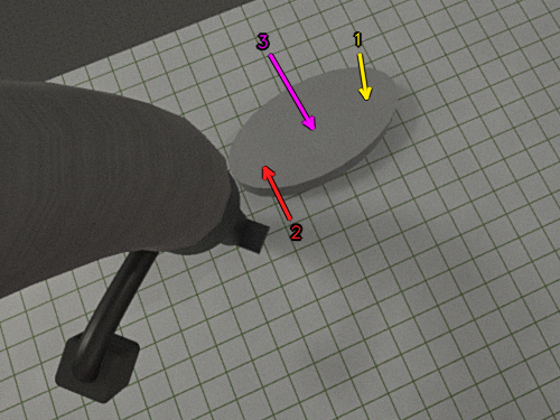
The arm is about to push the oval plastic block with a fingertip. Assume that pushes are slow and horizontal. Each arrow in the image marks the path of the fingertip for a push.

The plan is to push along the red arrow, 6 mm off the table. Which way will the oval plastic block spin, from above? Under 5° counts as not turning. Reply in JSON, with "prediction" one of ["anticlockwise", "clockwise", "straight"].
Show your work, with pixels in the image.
The push goes from [289, 218] to [264, 168].
In the image, it goes mostly up.
The center of mass is at [315, 132].
The push's line passes left of the center of mass.
Pushing up, left of the center of mass, turns it clockwise.
Answer: {"prediction": "clockwise"}
